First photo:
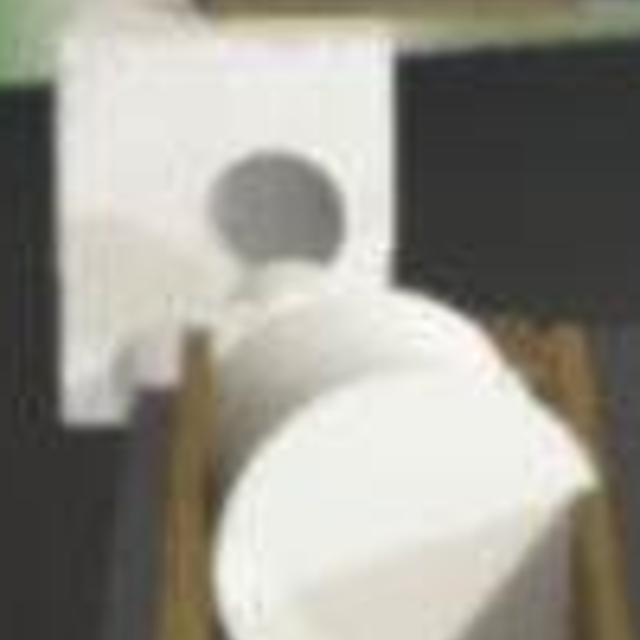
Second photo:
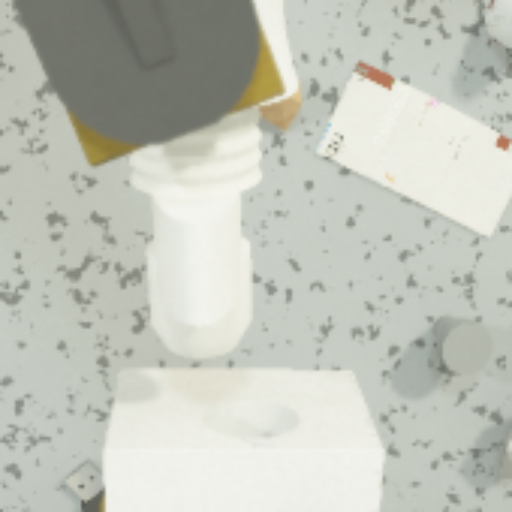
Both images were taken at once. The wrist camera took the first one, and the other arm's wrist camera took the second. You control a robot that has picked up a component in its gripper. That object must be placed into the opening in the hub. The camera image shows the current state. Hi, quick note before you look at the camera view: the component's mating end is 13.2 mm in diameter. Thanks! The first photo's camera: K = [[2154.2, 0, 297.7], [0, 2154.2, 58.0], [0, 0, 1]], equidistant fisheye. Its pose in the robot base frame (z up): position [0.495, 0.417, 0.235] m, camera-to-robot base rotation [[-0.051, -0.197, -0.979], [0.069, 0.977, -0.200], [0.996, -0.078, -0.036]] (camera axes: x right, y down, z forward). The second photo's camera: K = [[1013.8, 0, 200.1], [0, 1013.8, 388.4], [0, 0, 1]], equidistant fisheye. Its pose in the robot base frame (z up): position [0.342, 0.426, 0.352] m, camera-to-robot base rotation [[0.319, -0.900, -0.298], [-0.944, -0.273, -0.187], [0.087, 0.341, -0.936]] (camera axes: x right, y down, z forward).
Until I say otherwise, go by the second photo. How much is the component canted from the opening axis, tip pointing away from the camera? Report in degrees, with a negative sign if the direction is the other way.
10

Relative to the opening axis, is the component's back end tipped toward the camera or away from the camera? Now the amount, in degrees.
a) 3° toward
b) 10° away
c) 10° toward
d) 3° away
c

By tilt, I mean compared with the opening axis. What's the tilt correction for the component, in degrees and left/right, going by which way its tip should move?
2° left

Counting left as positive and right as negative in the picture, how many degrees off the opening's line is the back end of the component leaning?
2°

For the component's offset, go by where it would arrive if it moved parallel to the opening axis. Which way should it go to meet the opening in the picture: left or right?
Right

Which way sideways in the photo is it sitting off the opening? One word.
left

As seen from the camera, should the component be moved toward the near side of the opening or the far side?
far

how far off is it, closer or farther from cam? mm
closer, 1.0 mm
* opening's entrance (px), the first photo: (273, 222)
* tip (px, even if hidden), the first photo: (280, 326)
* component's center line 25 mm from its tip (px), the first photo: (333, 417)
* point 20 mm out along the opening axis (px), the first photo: (270, 271)
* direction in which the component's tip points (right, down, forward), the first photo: [-0.17, -0.16, 0.97]
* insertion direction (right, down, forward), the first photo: [0.00, -0.13, 0.99]
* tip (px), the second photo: (201, 339)
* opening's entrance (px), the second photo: (251, 418)
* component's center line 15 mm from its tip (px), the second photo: (198, 234)
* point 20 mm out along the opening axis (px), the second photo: (253, 277)
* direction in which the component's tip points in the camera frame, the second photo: [0.03, 0.86, 0.51]
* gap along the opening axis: 11.7 mm
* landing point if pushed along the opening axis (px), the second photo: (201, 421)
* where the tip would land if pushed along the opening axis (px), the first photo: (282, 294)

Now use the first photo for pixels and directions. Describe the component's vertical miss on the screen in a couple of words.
Too far down

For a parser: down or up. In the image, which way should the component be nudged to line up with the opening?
up
